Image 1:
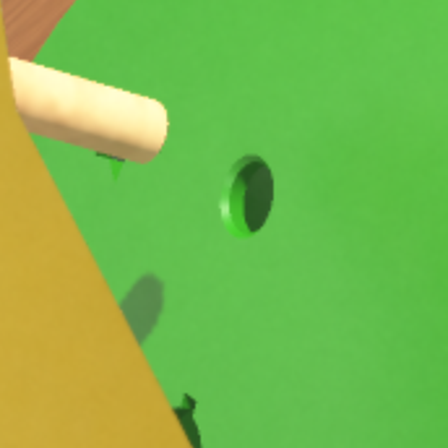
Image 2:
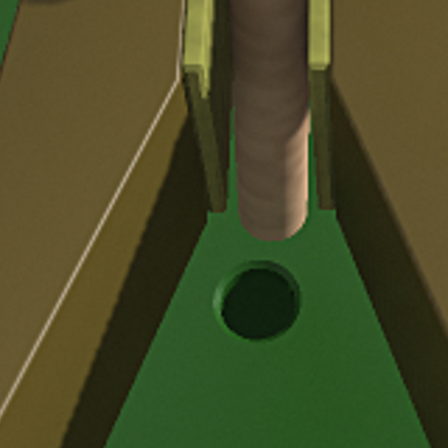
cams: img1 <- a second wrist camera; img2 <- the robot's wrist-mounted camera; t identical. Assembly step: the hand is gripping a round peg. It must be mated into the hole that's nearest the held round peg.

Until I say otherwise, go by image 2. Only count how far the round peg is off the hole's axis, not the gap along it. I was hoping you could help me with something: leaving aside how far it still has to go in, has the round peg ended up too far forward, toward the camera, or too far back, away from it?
back

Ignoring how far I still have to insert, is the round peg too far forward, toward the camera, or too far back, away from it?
It's too far back.

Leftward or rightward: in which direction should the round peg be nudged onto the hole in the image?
Leftward

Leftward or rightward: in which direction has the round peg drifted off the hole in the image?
Rightward

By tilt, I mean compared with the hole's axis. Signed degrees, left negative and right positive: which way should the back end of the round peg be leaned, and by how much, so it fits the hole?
-3°

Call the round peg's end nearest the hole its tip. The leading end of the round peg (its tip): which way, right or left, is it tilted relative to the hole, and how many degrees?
Left, 3°

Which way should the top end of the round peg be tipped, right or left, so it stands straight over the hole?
It should be tipped left.
